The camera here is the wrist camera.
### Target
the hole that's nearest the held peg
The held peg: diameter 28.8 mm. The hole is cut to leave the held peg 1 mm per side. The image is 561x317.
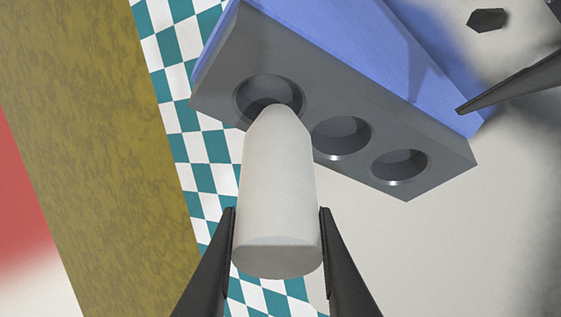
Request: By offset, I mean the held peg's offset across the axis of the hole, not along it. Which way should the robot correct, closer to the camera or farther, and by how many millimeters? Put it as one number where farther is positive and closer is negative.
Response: -5 mm
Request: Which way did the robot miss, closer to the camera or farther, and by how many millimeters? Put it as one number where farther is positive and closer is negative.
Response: +5 mm
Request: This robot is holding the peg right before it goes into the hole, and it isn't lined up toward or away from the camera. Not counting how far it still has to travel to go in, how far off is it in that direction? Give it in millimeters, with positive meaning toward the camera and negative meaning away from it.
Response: -5 mm
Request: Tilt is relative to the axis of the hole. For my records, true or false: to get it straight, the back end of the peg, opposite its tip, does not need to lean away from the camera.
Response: False
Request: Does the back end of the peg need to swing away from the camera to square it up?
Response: Yes
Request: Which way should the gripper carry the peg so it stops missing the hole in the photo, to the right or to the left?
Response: It should carry it to the left.
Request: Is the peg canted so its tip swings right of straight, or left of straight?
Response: Left
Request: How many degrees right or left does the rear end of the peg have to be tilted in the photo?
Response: 2° left.
